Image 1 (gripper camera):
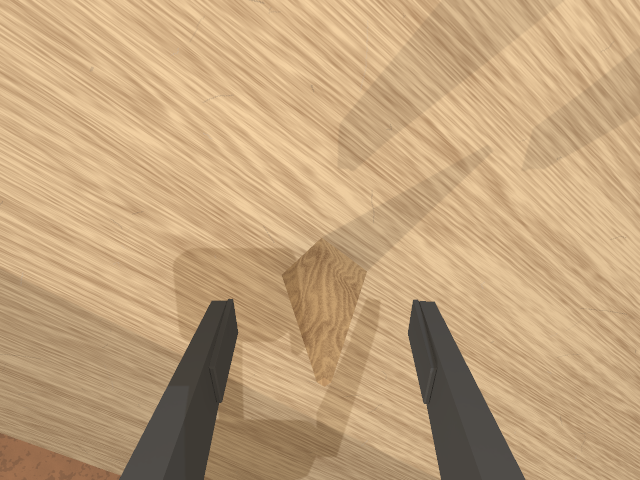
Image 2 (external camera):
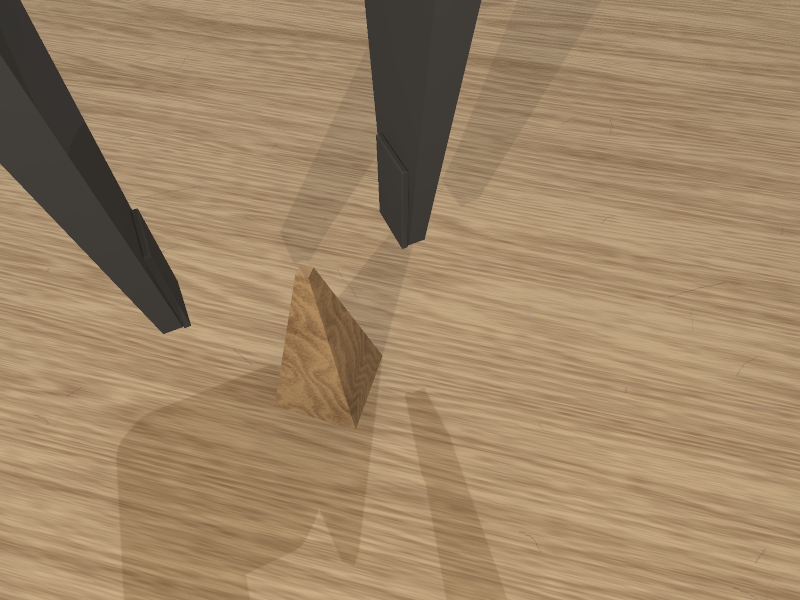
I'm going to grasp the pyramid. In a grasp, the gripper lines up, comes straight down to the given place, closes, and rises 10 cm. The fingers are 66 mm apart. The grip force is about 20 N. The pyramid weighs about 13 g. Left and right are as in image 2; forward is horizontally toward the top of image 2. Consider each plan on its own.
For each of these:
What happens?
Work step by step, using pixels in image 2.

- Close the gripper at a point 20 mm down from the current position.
Open fingertips: (204, 338) and (391, 268)
Their height above the table: 28 mm
Way in: clear.
The fingers overlap it by 17 mm from their tips.
They meet a corner or a slope.
That's too steep for friction to hold.
Answer: It slips out as the fingers close.

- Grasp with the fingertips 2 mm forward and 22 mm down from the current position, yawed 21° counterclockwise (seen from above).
Open fingertips: (221, 363) and (371, 247)
Their height above the table: 26 mm
Way in: clear.
The fingers overlap it by 16 mm from their tips.
They meet a corner or a slope.
That's too steep for friction to hold.
Answer: It slips out as the fingers close.
